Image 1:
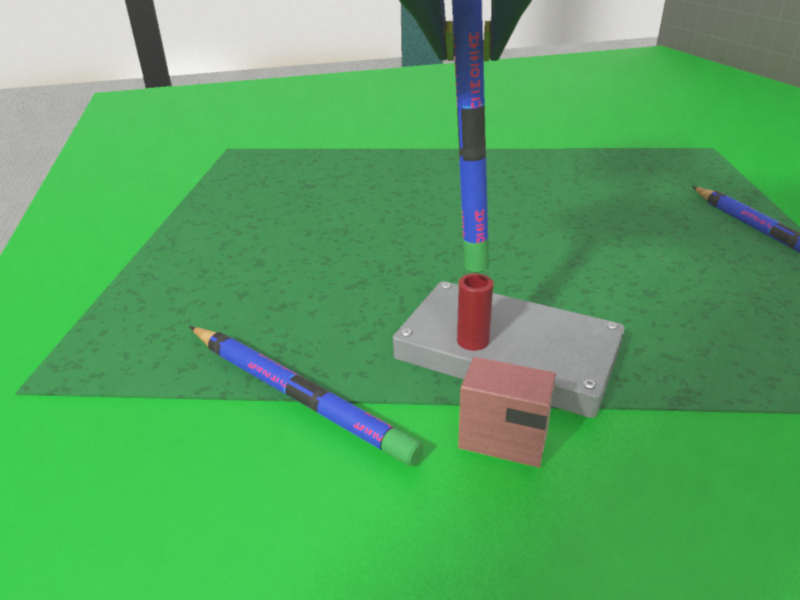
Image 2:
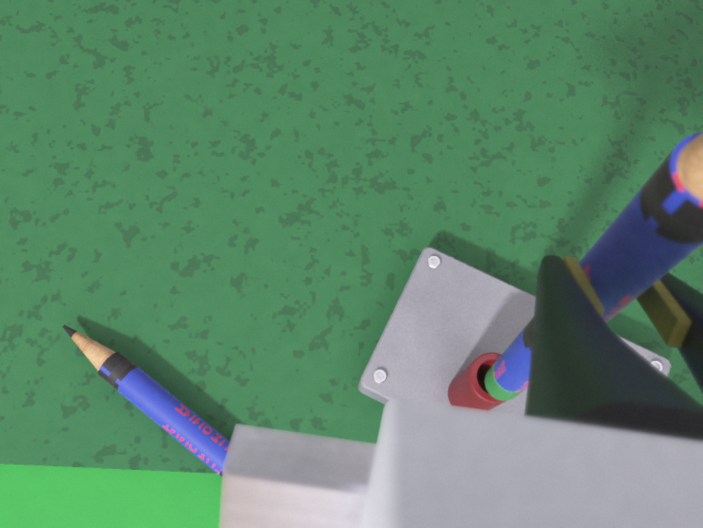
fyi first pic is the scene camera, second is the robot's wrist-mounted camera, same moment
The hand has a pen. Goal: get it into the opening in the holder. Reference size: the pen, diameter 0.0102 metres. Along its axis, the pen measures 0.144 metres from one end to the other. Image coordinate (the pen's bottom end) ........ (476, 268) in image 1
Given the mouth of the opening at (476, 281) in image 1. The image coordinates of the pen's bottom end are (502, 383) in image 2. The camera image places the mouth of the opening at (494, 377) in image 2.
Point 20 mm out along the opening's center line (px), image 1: (478, 240)
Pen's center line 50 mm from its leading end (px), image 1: (472, 153)
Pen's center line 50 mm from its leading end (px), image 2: (548, 337)
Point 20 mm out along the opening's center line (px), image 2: (514, 363)
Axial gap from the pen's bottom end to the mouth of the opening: 8.7 mm
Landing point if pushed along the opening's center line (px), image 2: (494, 388)
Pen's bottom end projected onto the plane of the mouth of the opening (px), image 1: (475, 285)
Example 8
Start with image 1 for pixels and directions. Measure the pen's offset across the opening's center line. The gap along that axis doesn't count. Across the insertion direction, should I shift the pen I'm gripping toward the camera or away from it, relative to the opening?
I should shift it away from the camera.
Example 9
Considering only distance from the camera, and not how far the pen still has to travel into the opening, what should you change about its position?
Move it farther from the camera
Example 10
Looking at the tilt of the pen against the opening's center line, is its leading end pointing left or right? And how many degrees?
Right, 4 degrees
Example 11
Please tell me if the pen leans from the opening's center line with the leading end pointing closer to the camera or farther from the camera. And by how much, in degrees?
Closer, 1 degree
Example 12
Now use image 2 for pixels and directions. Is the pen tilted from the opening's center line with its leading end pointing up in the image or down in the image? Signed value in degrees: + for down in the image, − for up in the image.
1
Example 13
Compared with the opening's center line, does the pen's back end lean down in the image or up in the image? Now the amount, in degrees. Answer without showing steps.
Up, 1 degree
